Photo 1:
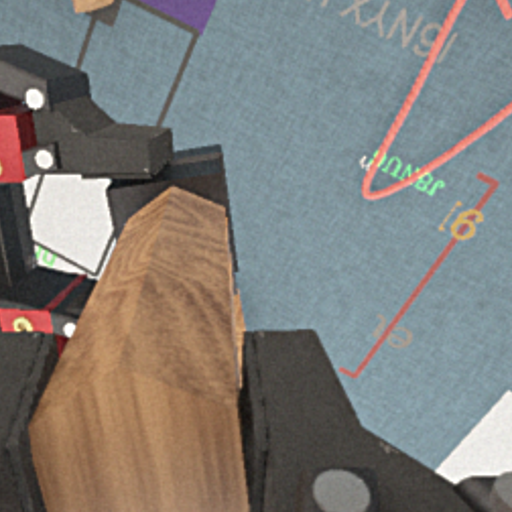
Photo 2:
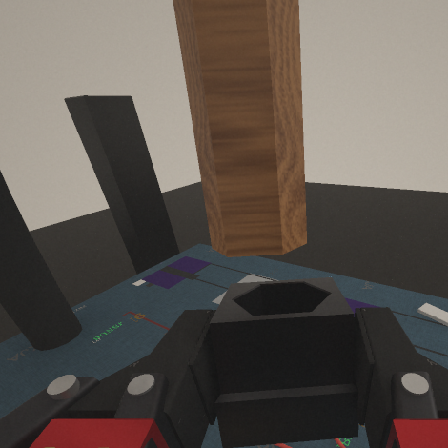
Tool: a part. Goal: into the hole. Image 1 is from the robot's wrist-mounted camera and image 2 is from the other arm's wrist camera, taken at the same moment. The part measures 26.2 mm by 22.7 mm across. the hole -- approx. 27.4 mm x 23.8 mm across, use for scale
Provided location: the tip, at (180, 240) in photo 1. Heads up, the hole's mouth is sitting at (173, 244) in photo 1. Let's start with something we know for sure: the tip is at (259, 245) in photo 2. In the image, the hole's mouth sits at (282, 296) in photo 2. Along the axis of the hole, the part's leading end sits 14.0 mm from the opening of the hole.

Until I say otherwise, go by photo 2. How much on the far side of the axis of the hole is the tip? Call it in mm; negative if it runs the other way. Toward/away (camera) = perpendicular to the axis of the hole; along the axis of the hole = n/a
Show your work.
Photo 2: tip at (259, 245), hole at (282, 296)
Photo 1: tip at (180, 240), hole at (173, 244)
Let g be the gap along the axis, d the offset away from photo 2's camera, and s the offset to the right in photo 2
s ≈ -5.0 mm
In photo 2 it looks 14.2 mm out along the axis: 0.94 g + 0.35 d + 0.01 s = 14.2
In photo 1 it looks 1.5 mm across the axis (right is positive): 0.95 d + 0.32 s = 1.5
Solving: g = 13.9 mm, d = 3.3 mm
Answer: 3.3
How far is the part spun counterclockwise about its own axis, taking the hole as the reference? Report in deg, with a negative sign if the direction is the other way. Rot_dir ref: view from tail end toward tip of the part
-1
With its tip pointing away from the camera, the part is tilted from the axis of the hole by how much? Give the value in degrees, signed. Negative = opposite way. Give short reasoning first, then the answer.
Tip at (259, 245)
50 mm back along its center line: (237, 11)
If it were straight, that would be at (238, 16)
The difference has a component of 4.4 px towards the camera
At about 2.87 px/mm, that's 4.4 / 2.87 = 1.5 mm
Its tail end leans asin(1.5 / 50) = 2° that way, so its tip points away from the camera
Answer: 2
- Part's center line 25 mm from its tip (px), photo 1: (173, 278)
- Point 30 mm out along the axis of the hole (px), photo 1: (168, 287)
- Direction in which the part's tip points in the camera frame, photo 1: [0.06, -0.37, 0.93]
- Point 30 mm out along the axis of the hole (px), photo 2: (273, 182)
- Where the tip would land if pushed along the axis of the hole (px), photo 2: (264, 293)
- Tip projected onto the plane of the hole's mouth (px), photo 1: (181, 223)
